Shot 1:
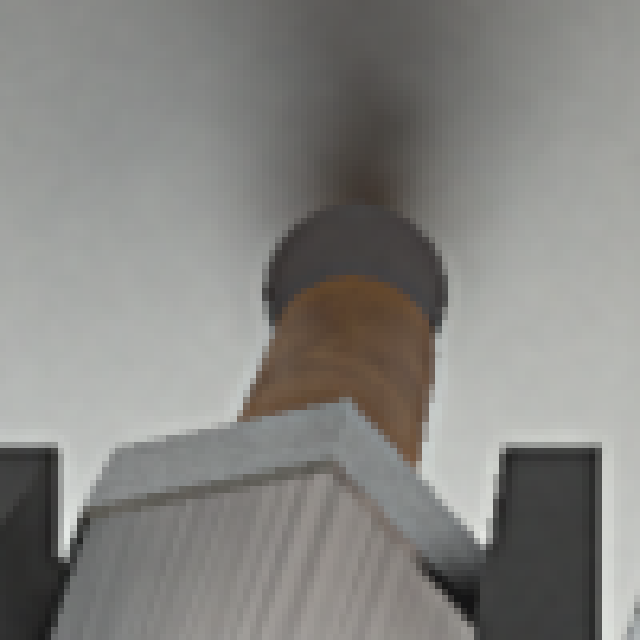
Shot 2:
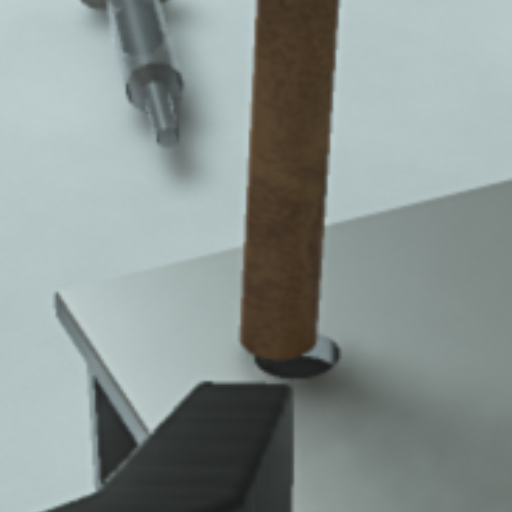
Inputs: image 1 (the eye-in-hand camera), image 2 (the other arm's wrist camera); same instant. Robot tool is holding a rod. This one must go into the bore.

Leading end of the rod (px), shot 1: (353, 358)
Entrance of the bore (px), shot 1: (355, 292)
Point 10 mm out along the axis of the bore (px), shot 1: (354, 330)
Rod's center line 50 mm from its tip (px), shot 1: (295, 558)
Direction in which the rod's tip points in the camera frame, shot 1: [-0.02, -0.19, 0.98]
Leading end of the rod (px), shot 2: (278, 338)
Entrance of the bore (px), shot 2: (297, 354)
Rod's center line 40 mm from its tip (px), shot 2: (293, 80)
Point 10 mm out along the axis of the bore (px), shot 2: (296, 292)
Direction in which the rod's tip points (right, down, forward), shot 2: [-0.10, 0.92, 0.37]
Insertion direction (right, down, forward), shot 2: [-0.04, 0.93, 0.37]
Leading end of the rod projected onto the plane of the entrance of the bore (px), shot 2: (278, 342)
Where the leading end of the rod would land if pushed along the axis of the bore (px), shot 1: (353, 355)
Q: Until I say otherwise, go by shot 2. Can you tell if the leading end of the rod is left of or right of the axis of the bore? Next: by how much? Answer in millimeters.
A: Left, 3 mm
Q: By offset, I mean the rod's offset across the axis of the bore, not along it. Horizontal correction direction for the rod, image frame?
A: right
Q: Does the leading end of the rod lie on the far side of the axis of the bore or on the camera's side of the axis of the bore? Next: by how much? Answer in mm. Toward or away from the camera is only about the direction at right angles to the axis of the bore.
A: Far side, 3 mm
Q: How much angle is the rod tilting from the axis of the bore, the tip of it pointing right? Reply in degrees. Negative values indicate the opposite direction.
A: -4
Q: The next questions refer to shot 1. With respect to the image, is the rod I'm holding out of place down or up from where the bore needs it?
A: down
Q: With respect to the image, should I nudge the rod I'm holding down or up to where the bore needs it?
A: up
